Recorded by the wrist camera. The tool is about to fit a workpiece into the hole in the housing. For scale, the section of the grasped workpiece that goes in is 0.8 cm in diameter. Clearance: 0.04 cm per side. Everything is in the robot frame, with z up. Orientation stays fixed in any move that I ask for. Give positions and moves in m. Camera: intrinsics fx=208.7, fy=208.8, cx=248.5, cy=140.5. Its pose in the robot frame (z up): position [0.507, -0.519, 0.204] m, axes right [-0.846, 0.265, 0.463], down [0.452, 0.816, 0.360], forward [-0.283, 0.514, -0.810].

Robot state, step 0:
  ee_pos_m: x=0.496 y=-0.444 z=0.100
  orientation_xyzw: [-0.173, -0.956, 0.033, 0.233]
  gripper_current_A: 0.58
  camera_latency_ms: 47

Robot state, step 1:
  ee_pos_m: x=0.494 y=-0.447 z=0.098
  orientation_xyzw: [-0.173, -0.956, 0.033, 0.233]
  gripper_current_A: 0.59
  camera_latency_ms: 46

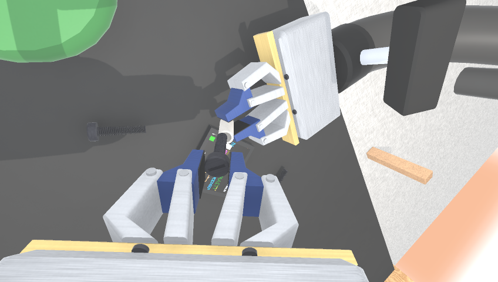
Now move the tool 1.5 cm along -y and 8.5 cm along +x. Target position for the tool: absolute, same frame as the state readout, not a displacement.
x=0.579 y=-0.462 z=0.098

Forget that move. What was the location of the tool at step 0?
x=0.496 y=-0.444 z=0.100

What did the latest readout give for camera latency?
46 ms
